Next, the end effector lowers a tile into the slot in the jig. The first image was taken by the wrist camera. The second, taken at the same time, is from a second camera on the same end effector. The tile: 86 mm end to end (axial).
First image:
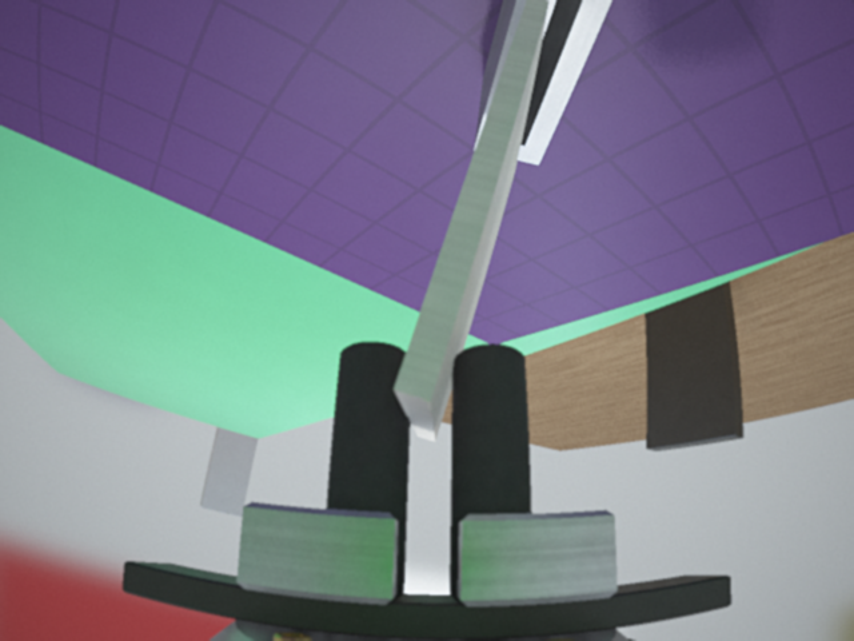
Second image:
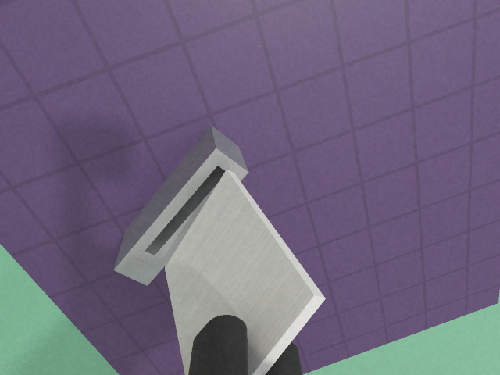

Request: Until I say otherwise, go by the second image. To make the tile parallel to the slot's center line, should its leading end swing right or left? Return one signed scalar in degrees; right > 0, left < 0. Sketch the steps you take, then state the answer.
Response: Leading end at [198, 221]
50 mm back along its center line: [224, 290]
If it were straight, that would be at [201, 293]
The difference has a component of 23.4 px right
At about 2.6 px/mm, that's 23.4 / 2.6 = 9.0 mm
Its tail end leans asin(9.0 / 50) = 10° that way, so its leading end points left
=> 10
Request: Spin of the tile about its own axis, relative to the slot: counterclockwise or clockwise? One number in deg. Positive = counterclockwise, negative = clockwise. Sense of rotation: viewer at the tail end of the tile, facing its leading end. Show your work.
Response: Across its leading end, its midline runs from [168, 268] to [230, 170]
Matched to the slot, that would run from [162, 266] to [236, 174]
So it's rolled about 7° counterclockwise
=> 7
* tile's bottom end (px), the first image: [521, 97]
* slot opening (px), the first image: [545, 65]
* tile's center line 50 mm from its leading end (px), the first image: [473, 258]
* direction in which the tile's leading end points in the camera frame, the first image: [0.30, -0.91, 0.30]
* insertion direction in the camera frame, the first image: [0.15, -0.91, 0.40]
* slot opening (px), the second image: [184, 213]
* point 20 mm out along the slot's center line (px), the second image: [183, 234]
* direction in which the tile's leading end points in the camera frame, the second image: [-0.34, -0.45, 0.83]
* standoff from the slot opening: 10.2 mm
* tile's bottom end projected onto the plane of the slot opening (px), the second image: [197, 211]
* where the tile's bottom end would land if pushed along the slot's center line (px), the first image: [522, 74]
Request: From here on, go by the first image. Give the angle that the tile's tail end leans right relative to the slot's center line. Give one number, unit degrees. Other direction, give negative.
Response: -10
